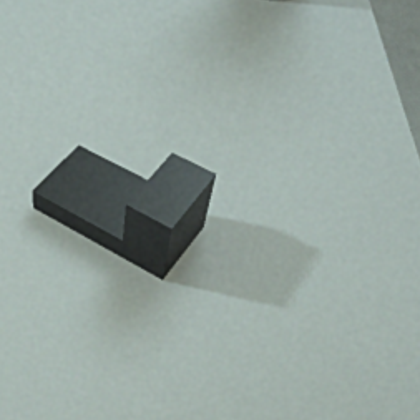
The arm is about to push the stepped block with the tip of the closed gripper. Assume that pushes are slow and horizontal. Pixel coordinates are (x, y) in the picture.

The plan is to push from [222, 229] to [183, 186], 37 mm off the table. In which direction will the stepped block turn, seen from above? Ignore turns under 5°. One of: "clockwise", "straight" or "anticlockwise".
anticlockwise
